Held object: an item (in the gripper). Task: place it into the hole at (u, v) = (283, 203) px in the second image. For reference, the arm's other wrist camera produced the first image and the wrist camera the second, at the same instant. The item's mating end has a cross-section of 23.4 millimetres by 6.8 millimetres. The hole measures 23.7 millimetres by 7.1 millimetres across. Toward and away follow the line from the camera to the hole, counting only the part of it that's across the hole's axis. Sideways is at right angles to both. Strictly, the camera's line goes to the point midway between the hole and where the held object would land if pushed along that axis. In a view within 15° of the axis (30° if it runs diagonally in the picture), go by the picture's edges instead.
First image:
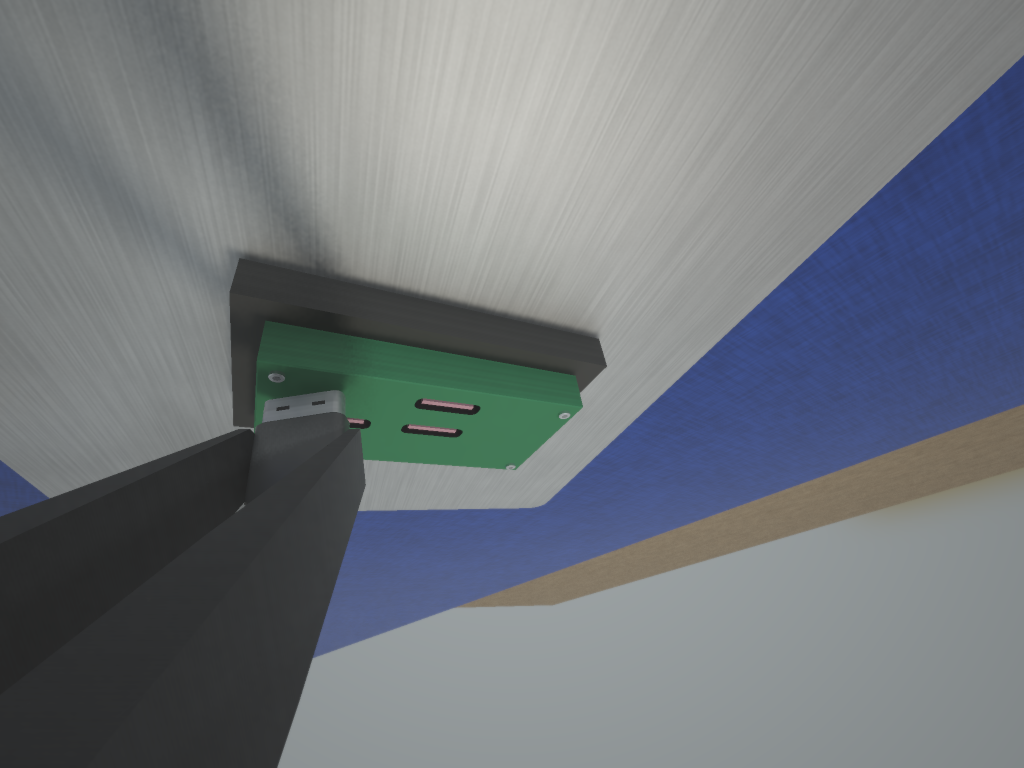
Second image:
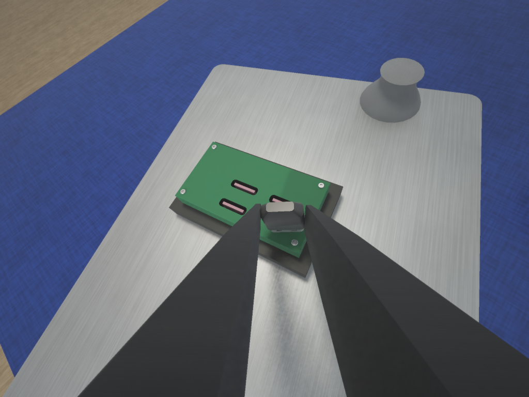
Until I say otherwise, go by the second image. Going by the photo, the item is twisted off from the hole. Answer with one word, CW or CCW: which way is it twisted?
CCW
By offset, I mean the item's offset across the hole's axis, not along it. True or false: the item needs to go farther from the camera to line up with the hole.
True
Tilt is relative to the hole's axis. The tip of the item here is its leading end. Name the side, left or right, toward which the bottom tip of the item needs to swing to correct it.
left
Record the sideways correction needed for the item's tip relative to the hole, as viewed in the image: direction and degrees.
Left, 3°
